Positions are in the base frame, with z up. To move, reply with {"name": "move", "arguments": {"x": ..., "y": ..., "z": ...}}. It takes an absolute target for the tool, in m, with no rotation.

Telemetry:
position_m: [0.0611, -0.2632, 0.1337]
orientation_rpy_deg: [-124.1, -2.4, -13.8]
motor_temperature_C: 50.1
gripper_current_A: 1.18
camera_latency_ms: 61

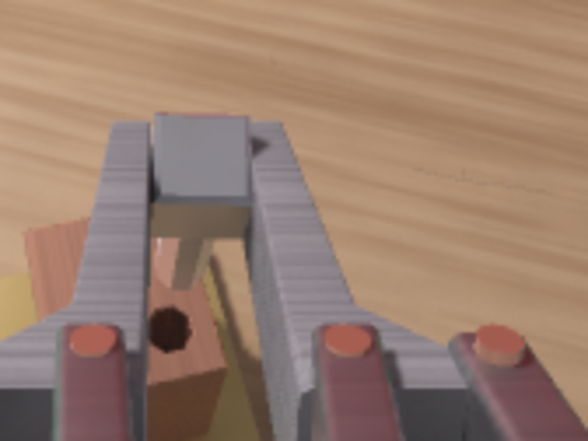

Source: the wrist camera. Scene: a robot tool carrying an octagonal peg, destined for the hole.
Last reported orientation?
[-124.1, -2.4, -13.8]
